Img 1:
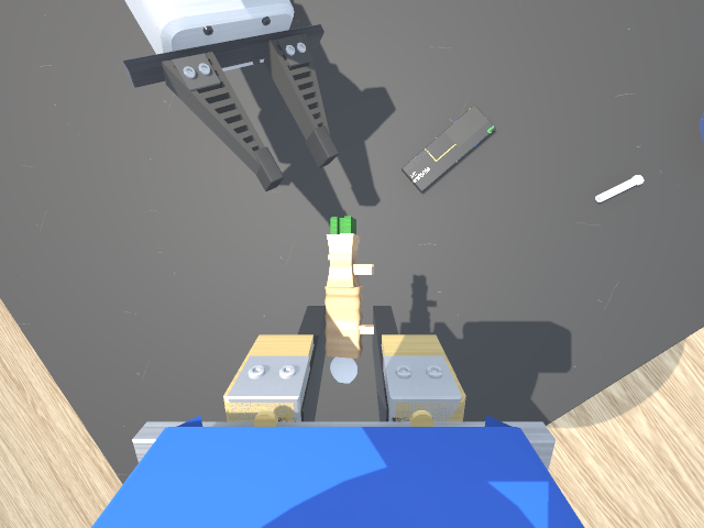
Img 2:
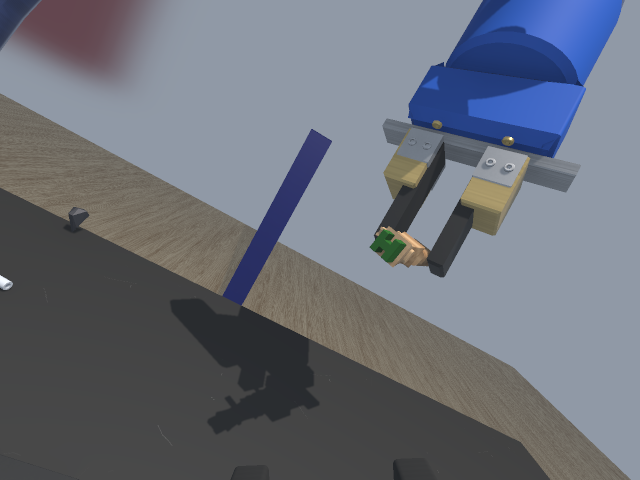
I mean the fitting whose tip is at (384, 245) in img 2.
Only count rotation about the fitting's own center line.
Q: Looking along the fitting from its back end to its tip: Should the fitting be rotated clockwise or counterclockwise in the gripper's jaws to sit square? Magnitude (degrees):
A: 15° clockwise
